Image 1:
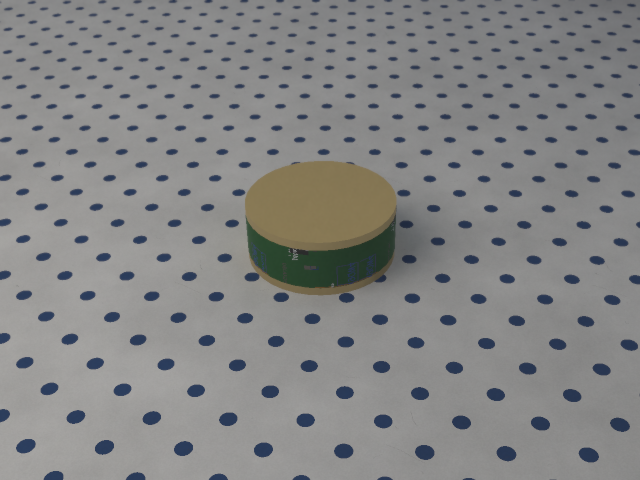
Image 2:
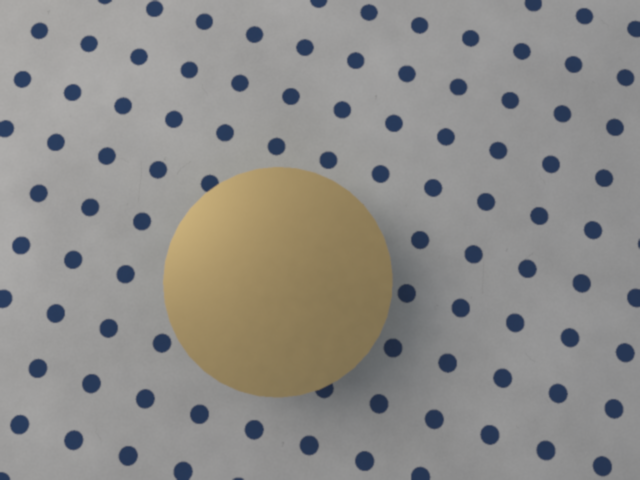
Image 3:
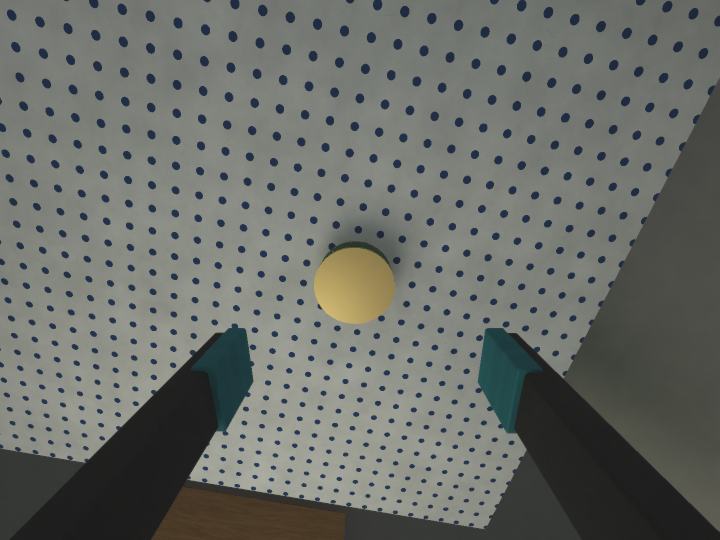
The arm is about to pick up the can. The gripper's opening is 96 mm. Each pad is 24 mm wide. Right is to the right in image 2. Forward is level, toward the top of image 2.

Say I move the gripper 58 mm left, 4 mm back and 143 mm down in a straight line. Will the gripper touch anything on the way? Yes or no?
No
